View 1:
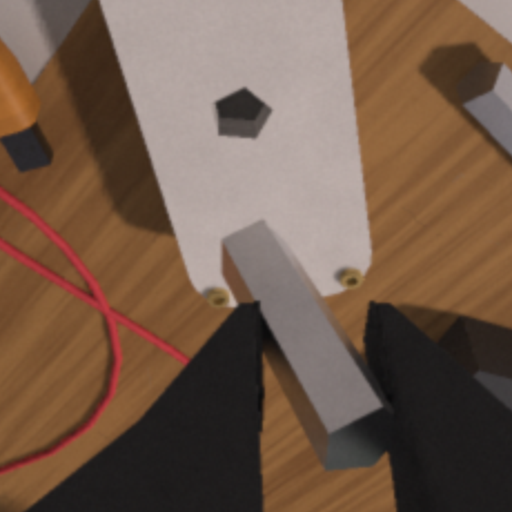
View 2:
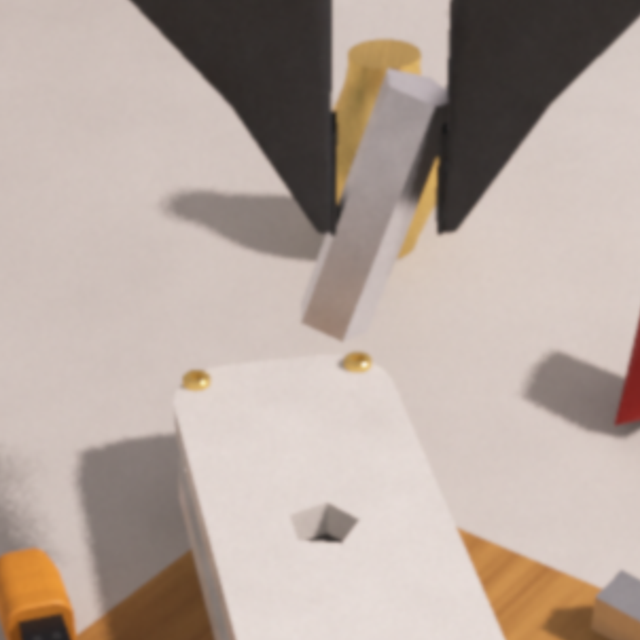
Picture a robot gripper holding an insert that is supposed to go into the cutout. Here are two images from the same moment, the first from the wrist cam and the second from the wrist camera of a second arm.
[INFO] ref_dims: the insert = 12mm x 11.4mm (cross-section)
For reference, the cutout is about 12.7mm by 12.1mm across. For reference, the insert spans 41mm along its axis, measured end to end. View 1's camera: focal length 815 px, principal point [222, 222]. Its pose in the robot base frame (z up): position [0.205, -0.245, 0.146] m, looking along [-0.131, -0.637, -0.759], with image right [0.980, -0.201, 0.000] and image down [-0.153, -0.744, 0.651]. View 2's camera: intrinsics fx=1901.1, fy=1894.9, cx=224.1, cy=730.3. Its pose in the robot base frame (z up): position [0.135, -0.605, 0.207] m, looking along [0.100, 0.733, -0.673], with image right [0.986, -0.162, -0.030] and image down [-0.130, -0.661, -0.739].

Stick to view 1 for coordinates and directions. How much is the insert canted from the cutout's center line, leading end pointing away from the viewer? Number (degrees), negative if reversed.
3
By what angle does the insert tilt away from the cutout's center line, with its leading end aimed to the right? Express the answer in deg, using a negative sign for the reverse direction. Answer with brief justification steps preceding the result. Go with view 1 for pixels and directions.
Leading end at [250, 250]
30 mm back along its center line: [327, 380]
If it were straight, that would be at [256, 399]
The difference has a component of 71.9 px to the right
At about 7.34 px/mm, that's 71.9 / 7.34 = 9.8 mm
Its rear end leans asin(9.8 / 30) = 19° that way, so its leading end points to the left
Answer: -19
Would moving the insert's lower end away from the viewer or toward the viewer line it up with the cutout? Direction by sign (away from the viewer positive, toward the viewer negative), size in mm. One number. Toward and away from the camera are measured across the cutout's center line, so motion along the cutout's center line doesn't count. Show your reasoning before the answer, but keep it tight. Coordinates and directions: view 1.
View 1: leading end at [250, 250], cutout at [240, 115]
View 2: leading end at [330, 321], cutout at [323, 523]
Let g be the gap along the axis, d the offset away from view 1's camera, and s the offset to the right in view 1
s ≈ 1.0 mm
In view 1 it looks 22.0 mm out along the axis: 0.55 g + 0.84 d = 22.0
In view 2 it looks 33.1 mm out along the axis: 0.81 g - 0.59 d + 0.03 s = 33.1
Solving: g = 40.6 mm, d = -0.4 mm
Answer: 0.4
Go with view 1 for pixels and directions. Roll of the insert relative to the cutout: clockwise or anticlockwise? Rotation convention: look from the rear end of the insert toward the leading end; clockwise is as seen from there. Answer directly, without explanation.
Clockwise
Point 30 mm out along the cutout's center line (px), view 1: [243, 209]
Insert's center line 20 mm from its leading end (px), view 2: [372, 211]
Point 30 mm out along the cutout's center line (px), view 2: [324, 378]
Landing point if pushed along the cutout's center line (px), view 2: [329, 523]
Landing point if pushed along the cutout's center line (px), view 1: [245, 114]
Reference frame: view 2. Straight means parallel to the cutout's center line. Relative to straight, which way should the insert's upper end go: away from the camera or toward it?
Its upper end should go toward the camera.
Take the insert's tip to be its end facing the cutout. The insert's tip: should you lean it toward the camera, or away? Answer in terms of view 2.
away
